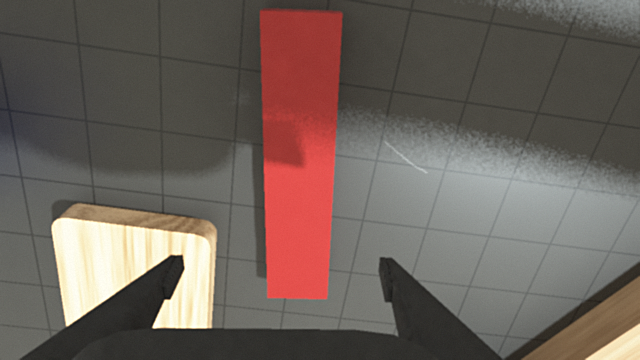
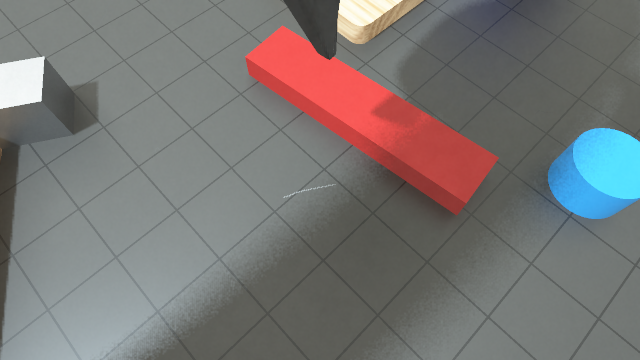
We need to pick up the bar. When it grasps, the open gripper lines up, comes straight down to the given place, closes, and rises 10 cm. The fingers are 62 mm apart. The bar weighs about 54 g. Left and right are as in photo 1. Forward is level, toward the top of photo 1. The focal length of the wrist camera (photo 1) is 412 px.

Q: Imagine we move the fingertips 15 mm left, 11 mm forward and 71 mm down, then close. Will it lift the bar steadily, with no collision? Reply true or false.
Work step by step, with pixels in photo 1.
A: Open fingertips: (193, 147) and (327, 149)
Their height above the table: 1 mm
Way in: a finger hits the bar at (328, 156).
Answer: false

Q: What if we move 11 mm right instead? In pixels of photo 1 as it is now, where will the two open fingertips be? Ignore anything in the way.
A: (217, 261) and (411, 263)

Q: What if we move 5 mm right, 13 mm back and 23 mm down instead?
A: (220, 252) and (381, 254)

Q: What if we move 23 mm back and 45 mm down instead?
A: (221, 240) and (362, 242)

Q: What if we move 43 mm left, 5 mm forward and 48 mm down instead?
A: (114, 181) and (262, 183)

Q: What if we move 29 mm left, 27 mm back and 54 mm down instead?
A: (164, 237) and (298, 239)

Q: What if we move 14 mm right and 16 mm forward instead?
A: (224, 217) and (429, 220)

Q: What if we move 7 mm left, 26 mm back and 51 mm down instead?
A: (208, 239) and (344, 241)
